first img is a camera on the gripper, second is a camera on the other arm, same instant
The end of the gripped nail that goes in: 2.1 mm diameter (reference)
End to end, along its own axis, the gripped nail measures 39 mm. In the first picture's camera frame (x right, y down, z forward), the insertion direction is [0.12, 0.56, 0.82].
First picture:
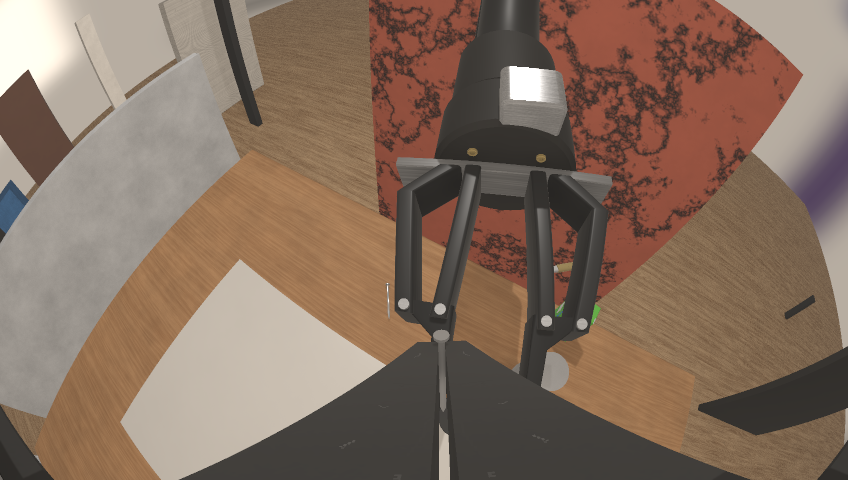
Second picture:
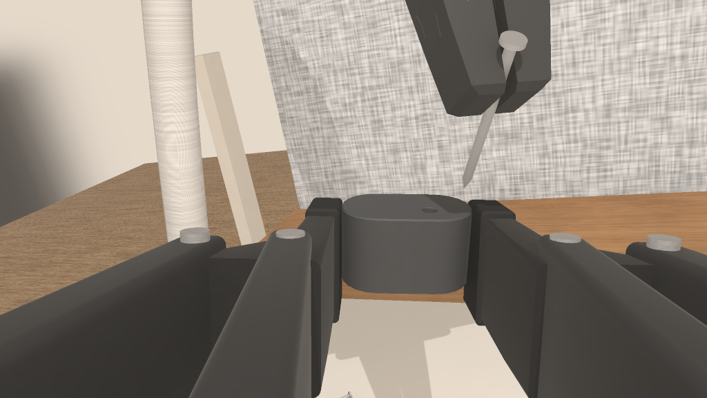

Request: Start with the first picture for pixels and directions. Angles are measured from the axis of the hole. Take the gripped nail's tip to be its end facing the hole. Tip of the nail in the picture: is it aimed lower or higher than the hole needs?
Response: lower
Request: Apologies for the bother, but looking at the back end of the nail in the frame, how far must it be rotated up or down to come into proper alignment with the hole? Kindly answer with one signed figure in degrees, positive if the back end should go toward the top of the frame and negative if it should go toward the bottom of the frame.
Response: -32°
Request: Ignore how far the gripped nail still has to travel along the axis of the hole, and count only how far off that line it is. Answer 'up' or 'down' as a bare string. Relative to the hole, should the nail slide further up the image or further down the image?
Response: up
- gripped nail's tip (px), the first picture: (443, 411)
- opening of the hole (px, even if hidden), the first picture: (465, 408)
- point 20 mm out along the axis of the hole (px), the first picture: (466, 405)
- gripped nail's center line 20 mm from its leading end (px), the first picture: (442, 377)
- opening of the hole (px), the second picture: (429, 210)
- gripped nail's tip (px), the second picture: (464, 187)
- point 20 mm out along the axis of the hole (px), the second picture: (434, 122)
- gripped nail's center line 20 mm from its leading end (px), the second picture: (486, 121)
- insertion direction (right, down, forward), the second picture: [-0.01, 0.95, 0.32]
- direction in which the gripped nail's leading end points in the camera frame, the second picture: [-0.05, 0.64, 0.77]
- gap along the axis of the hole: 5 mm
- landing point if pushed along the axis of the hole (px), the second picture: (462, 206)
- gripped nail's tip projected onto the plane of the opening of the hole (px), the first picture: (444, 412)
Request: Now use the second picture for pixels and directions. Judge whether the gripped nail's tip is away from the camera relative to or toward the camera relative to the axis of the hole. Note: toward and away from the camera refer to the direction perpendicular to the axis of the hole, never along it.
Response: away
